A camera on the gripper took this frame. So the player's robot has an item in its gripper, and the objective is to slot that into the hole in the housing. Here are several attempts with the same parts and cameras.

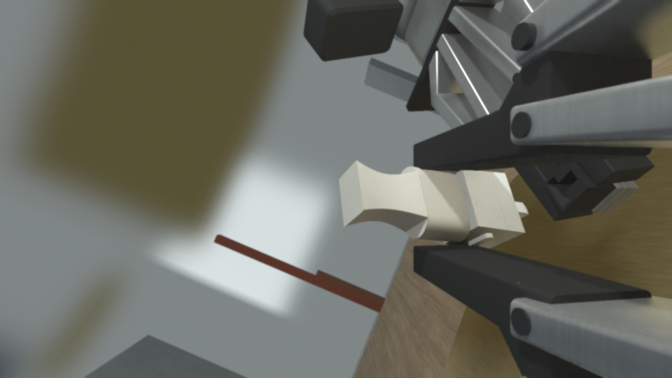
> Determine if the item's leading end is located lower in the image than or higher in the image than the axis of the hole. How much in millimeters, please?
lower, 10.9 mm
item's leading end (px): (518, 215)
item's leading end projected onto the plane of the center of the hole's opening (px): (580, 215)

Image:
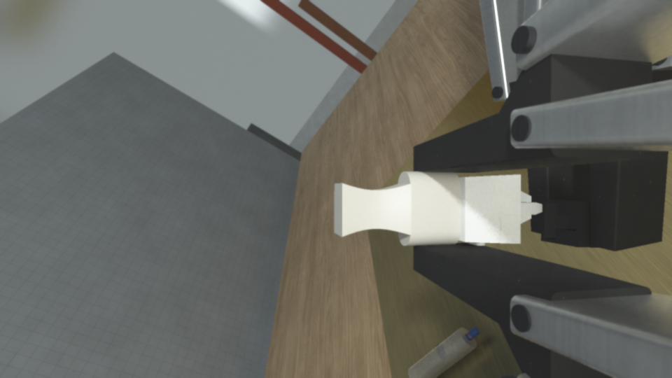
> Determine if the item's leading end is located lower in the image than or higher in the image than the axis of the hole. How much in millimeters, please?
higher, 4.4 mm
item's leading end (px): (533, 207)
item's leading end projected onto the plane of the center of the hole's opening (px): (559, 208)

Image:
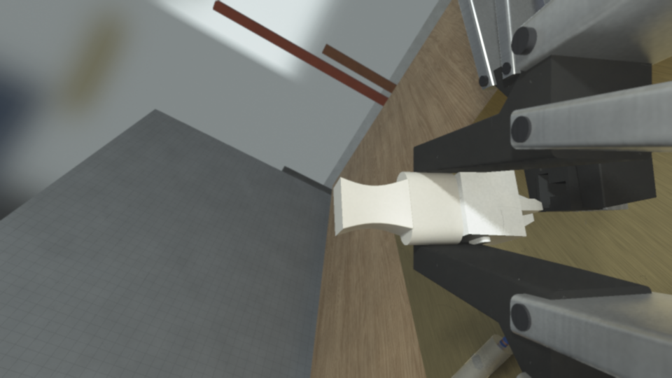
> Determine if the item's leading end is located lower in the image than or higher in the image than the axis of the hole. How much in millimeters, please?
lower, 6.4 mm
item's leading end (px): (534, 209)
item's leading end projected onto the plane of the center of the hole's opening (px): (564, 208)

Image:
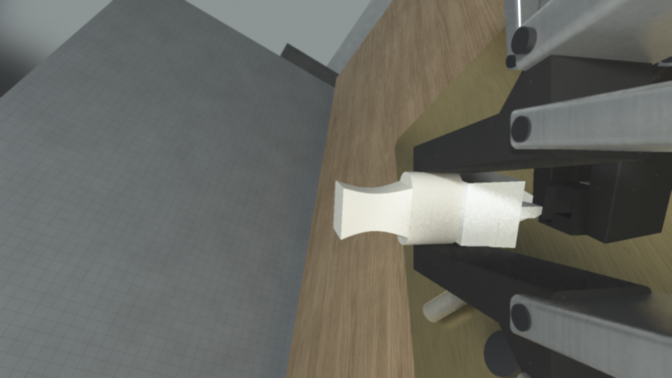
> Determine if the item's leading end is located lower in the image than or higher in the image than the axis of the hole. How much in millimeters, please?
lower, 0.1 mm
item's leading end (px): (533, 207)
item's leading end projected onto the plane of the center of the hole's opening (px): (557, 207)

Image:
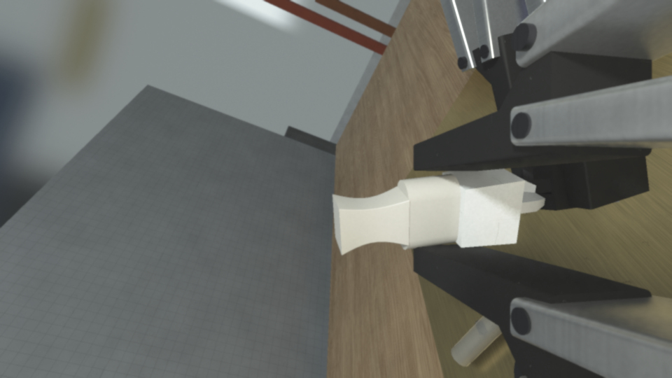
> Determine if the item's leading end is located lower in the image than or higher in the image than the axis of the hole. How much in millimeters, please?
lower, 3.4 mm
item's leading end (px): (536, 197)
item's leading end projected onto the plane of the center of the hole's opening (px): (537, 197)

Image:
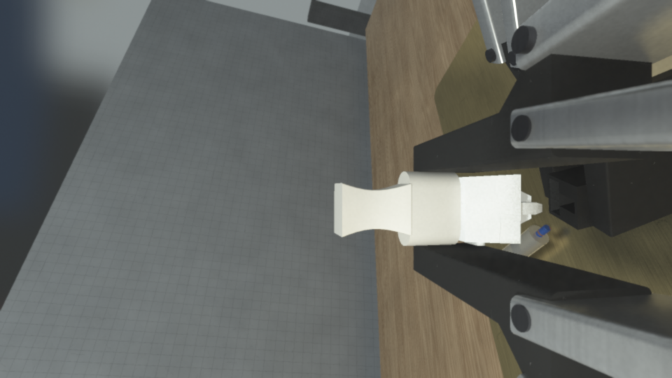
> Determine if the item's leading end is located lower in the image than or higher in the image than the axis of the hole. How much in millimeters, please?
higher, 0.1 mm
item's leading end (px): (533, 207)
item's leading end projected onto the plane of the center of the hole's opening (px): (561, 200)

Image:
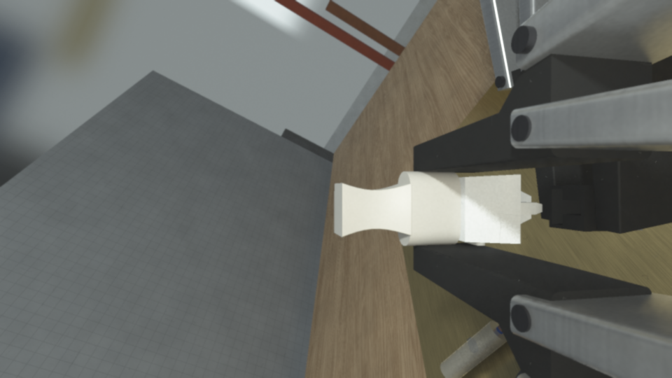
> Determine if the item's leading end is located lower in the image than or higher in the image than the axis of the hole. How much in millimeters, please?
0.0 mm
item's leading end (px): (533, 207)
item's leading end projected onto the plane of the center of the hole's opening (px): (565, 207)

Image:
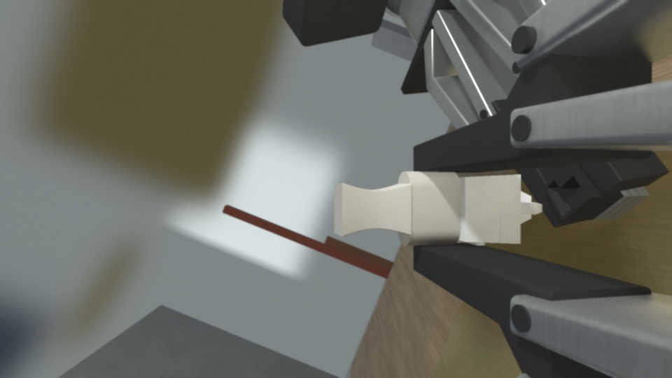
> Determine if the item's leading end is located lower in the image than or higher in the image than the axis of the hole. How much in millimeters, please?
lower, 4.9 mm
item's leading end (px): (533, 207)
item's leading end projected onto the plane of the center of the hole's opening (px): (570, 206)
